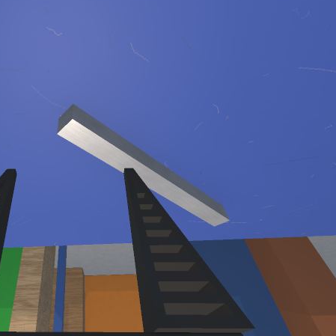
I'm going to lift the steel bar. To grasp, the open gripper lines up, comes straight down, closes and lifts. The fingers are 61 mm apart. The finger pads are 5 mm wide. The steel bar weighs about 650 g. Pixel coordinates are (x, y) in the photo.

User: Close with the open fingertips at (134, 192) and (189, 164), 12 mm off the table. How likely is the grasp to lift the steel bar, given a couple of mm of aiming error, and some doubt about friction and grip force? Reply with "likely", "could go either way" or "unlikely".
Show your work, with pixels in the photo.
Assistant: Way in: clear.
The fingers overlap it by 7 mm from their tips.
Width at the pads: 19 mm
Once gripped, the pads press on it head-on.
Weight: about 650 g
Center of mass: (158, 177), 0 mm horizontally from the middle of where it's gripped
The pads can hold that.
Answer: likely
